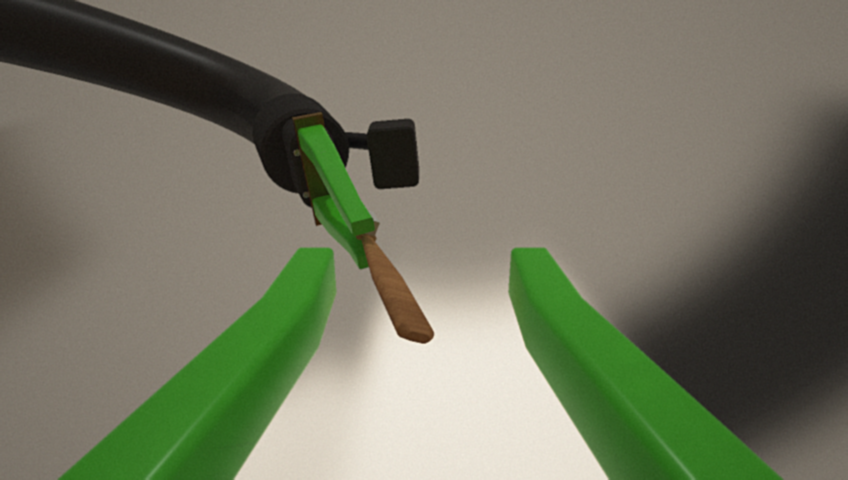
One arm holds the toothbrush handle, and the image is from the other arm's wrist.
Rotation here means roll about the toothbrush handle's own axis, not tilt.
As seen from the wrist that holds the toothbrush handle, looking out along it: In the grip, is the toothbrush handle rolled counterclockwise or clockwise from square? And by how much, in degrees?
Counterclockwise, 30.1 deg
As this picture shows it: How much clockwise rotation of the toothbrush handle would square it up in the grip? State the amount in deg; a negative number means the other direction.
-30.1
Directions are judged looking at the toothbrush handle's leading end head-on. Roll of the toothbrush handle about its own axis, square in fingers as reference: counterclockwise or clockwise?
Clockwise
